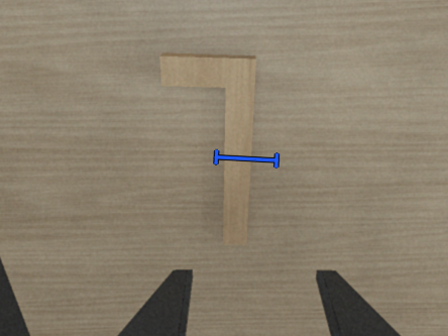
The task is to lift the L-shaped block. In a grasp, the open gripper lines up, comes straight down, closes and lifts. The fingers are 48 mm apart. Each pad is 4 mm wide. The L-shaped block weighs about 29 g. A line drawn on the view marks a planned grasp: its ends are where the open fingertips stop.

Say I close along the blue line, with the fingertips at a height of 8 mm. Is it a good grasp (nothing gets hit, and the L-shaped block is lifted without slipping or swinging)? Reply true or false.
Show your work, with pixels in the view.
Open fingertips: [216, 157] and [276, 160]
Way in: clear.
The fingers overlap it by 3 mm from their tips.
Width at the pads: 20 mm
Once gripped, the pads press on it about 5° from head-on.
Weight: about 29 g
Center of mass: [228, 141], 15 mm horizontally from the middle of where it's gripped
The pads can hold that.
Answer: true
